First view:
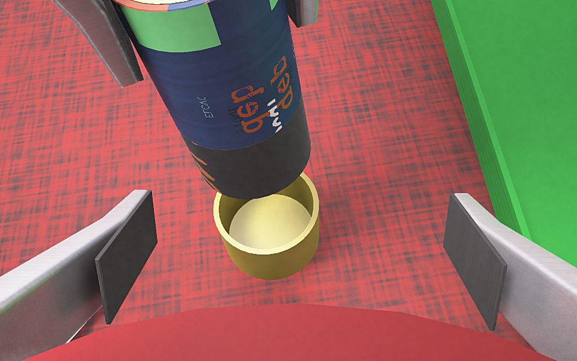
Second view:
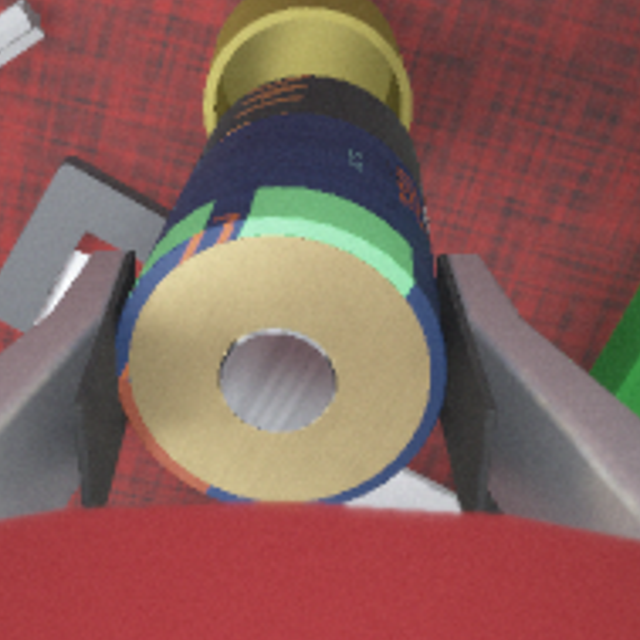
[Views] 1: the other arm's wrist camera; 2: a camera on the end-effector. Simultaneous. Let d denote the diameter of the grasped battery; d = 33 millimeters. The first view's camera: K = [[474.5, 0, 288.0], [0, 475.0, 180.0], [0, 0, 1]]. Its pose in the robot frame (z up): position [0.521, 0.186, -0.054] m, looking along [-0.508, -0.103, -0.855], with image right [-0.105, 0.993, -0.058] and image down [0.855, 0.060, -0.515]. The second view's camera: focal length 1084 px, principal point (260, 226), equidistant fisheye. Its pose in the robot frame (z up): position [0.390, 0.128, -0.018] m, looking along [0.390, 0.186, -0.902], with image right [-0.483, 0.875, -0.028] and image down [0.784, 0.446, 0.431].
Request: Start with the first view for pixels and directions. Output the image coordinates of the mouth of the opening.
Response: (265, 204)
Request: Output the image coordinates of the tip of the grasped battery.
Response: (254, 151)
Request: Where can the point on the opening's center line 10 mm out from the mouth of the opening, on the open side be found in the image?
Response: (263, 190)
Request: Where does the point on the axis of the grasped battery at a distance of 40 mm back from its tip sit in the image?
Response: (217, 42)
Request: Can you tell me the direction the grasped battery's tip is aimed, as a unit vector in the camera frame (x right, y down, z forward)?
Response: [0.15, 0.55, 0.82]
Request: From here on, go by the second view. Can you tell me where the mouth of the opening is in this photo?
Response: (307, 109)
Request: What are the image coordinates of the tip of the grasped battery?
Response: (310, 182)
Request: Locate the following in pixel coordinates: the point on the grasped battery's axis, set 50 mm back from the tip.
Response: (286, 328)
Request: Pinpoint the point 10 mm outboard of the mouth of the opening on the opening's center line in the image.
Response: (308, 128)
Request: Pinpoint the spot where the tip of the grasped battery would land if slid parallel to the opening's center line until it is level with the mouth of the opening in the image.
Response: (307, 109)
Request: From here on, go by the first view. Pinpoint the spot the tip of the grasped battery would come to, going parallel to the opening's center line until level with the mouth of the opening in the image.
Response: (265, 205)
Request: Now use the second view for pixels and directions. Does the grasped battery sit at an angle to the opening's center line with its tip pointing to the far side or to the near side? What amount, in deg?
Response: far side, 5°
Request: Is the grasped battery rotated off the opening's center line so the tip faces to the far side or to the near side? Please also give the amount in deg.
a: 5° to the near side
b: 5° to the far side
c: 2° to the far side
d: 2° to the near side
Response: b
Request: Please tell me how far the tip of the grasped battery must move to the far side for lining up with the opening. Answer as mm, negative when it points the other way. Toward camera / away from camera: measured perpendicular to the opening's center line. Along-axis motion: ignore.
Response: 0
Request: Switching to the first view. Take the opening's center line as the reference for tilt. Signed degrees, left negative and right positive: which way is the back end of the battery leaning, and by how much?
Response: -5°
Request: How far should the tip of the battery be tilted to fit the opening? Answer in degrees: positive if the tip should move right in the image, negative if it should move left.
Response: -5°
